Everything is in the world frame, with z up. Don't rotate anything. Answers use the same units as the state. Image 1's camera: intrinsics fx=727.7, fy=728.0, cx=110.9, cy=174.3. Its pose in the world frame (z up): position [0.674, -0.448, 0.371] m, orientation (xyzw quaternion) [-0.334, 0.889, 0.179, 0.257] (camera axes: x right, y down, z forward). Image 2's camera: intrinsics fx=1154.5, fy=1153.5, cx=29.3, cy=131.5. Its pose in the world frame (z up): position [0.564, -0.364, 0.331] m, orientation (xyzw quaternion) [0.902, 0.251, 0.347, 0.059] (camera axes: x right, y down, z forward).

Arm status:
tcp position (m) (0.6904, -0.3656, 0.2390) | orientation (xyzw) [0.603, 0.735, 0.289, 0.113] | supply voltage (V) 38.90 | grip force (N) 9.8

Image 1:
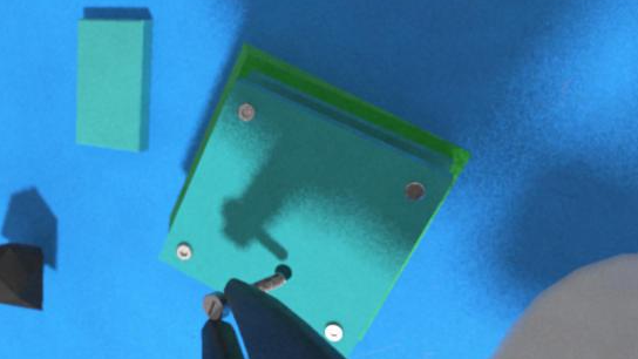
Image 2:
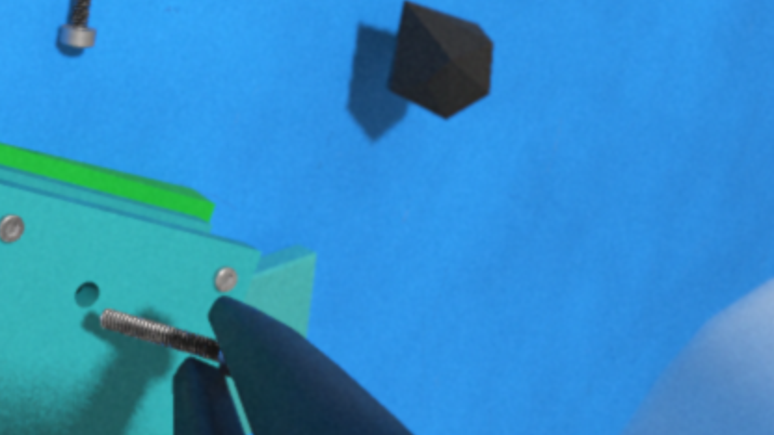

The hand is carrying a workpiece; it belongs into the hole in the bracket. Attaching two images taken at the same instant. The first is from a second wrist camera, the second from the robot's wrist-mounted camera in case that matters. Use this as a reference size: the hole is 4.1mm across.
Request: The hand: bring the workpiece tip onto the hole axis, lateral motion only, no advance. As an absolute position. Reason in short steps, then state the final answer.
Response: Now at (0.6904, -0.3656, 0.2390)
Move by (-0.0002, 0.0011, 0.0000)
x: 0.6904 - 0.0002 = 0.6902
y: -0.3656 + 0.0011 = -0.3645
z: 0.2390 + 0.0000 = 0.2390
=> (0.6902, -0.3645, 0.2390)
